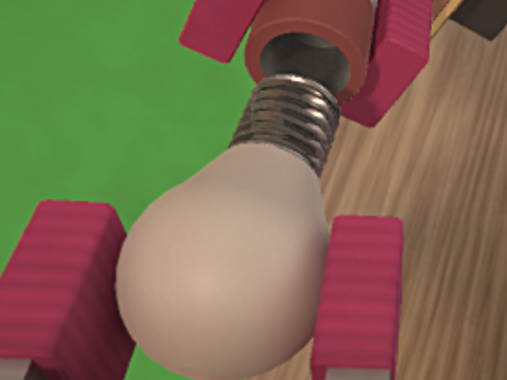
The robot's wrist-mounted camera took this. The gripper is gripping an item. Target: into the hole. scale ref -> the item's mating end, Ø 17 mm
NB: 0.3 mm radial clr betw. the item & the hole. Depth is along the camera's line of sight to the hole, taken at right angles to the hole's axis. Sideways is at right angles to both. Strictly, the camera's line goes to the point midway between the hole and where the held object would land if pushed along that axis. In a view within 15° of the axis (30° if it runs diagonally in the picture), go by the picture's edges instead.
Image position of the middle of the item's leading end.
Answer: (298, 102)

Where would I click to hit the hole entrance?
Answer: (305, 67)

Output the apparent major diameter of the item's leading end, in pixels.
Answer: 84

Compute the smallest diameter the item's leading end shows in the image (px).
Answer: 50

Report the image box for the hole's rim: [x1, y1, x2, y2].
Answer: [259, 32, 350, 99]

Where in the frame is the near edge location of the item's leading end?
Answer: (304, 76)

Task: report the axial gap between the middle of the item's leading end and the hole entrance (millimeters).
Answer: 10.0

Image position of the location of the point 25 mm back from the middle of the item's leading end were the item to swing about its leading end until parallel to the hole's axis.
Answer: (273, 206)

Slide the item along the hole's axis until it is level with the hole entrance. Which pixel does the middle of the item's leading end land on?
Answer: (306, 67)

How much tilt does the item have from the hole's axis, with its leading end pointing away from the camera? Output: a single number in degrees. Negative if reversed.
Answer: -7

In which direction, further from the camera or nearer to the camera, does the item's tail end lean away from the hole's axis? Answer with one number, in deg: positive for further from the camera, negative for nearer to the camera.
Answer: +7

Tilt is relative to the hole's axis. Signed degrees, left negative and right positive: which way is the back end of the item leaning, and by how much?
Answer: -6°

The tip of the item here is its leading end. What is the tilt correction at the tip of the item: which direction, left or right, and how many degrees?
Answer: Left, 6°
